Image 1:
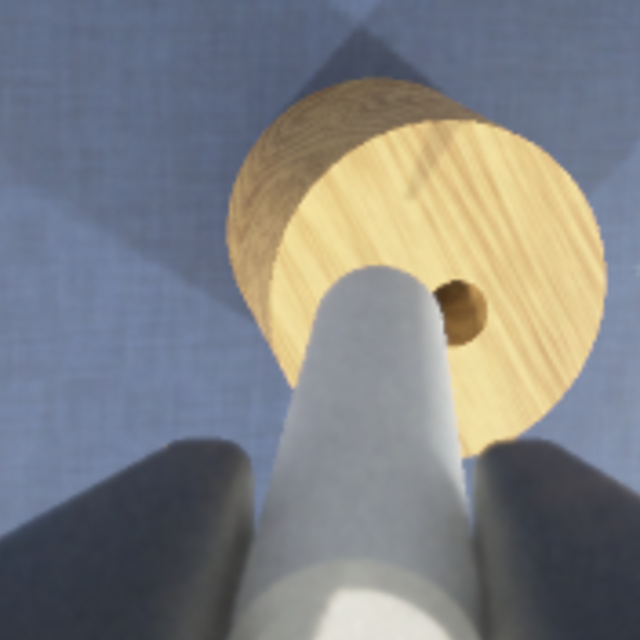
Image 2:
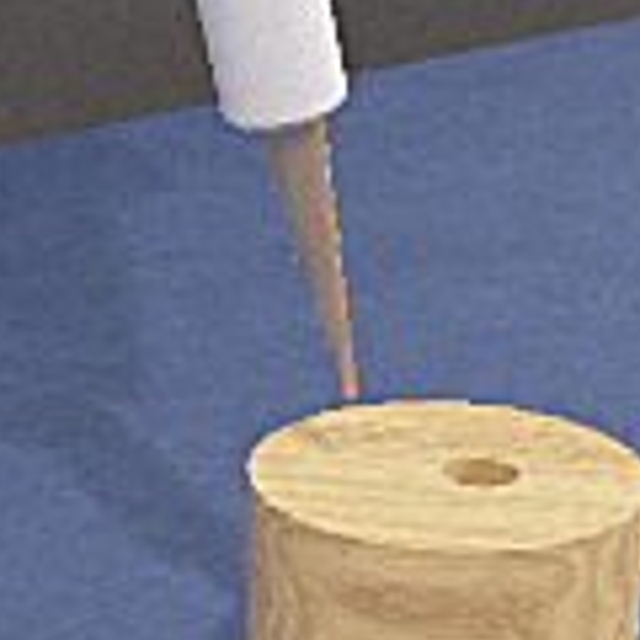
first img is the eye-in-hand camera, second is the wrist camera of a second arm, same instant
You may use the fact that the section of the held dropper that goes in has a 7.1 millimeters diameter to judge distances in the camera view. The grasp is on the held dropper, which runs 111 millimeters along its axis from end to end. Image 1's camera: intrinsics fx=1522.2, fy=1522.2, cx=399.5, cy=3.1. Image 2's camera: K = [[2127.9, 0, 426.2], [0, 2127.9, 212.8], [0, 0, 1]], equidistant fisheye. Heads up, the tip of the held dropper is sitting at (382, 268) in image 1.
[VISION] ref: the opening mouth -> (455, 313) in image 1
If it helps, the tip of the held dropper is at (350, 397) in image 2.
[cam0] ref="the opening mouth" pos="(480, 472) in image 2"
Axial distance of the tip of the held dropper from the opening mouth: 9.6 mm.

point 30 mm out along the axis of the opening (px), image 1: (534, 394)
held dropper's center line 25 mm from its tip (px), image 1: (379, 311)
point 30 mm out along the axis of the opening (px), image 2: (494, 205)
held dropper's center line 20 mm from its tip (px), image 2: (312, 226)
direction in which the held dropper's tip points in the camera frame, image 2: [0.18, 0.90, 0.39]
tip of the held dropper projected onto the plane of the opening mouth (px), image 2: (347, 482)
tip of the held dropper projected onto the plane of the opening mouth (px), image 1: (363, 248)
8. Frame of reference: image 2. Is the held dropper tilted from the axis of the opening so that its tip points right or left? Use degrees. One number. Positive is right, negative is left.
+12.5
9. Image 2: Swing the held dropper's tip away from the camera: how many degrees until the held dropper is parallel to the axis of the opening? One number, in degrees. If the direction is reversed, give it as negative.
-8.8
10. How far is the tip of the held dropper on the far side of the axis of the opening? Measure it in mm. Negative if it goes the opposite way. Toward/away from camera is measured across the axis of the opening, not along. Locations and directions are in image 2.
-4.6
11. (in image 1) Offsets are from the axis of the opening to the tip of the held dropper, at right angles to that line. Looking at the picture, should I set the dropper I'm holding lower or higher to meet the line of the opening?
lower
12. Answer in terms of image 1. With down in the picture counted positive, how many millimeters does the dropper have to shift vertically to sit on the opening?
9.2 mm
